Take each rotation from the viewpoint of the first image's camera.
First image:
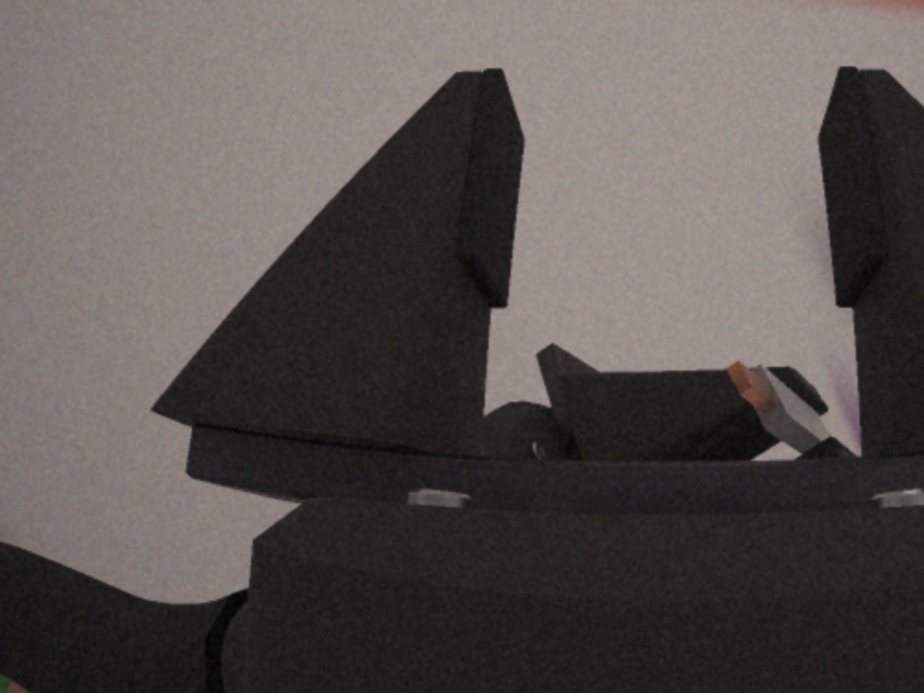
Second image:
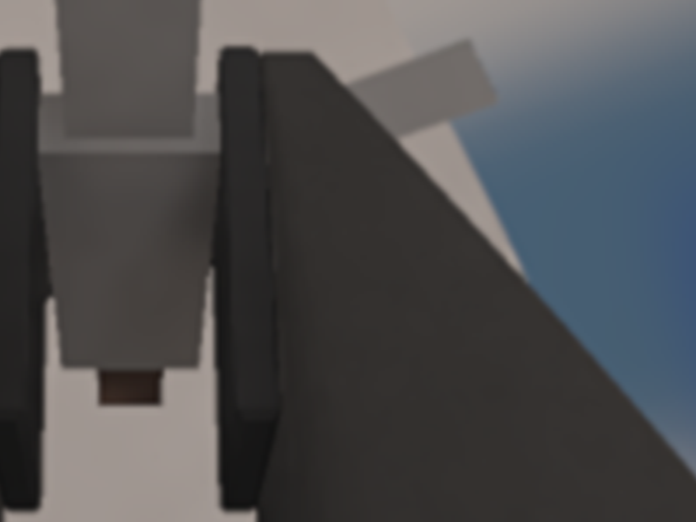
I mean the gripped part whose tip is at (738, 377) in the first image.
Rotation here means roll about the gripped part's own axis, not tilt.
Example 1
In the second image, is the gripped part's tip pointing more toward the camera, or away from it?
Away
